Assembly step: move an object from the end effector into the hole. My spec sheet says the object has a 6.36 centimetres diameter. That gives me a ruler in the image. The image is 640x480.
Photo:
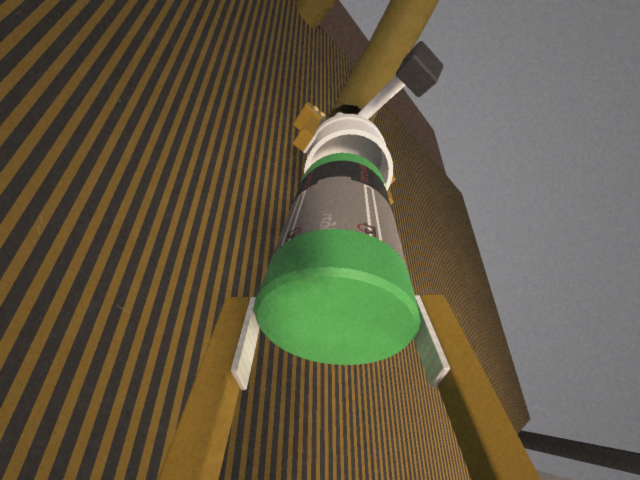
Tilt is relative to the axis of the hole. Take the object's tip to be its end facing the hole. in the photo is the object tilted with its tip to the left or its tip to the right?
right
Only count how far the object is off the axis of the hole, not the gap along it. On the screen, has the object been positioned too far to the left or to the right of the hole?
It has been positioned too far to the left.
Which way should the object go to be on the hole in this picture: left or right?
right
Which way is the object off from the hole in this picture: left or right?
left
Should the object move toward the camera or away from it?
toward
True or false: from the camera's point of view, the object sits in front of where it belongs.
False
